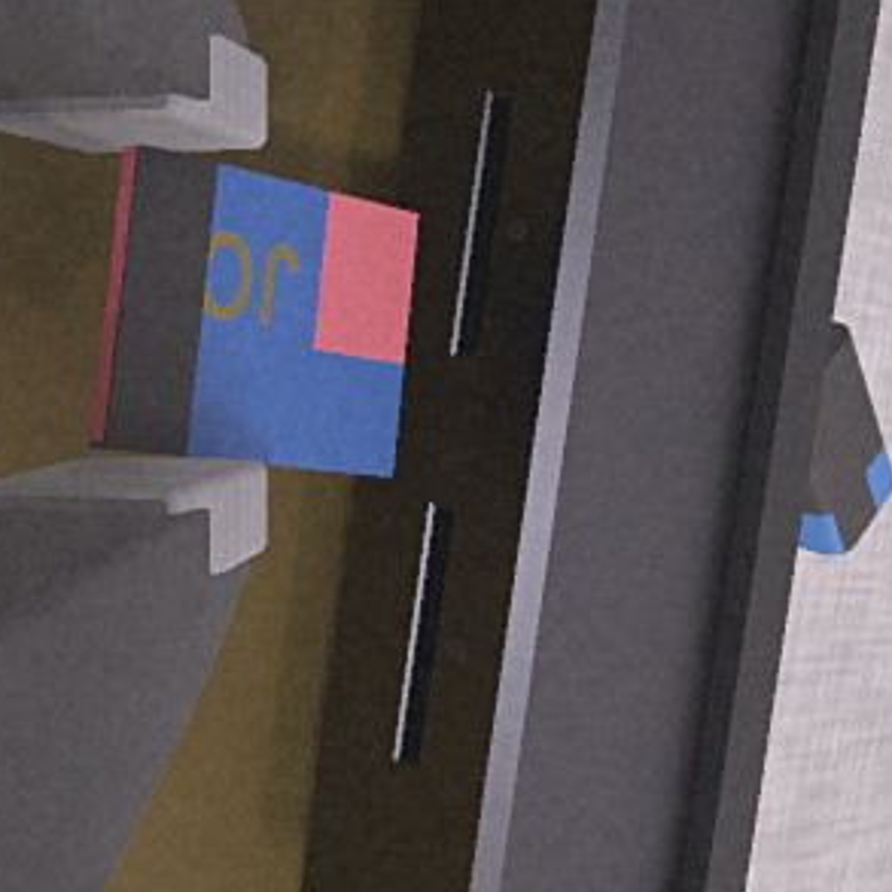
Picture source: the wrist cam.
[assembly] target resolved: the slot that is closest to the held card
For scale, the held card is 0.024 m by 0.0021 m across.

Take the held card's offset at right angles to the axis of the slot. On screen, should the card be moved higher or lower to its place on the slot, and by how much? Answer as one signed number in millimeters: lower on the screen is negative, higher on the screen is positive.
+11.8 mm

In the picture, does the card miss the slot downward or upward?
It misses downward in the picture.

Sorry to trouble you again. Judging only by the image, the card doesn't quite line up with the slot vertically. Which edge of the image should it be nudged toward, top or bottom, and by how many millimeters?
Top, 11.8 mm

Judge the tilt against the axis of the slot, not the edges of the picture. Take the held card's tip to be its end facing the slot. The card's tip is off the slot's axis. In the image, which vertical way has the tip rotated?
Down

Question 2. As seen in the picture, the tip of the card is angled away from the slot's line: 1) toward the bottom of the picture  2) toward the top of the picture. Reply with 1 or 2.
1

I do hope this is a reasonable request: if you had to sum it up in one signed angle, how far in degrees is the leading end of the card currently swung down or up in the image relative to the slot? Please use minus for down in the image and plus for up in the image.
-4.2°

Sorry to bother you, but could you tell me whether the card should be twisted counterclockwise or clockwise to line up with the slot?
Clockwise

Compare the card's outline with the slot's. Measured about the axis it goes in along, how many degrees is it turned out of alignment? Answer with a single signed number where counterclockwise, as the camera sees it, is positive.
+7.4 degrees

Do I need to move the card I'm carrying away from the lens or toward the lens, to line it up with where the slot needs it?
I need to move it toward the lens.

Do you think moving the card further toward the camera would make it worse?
No
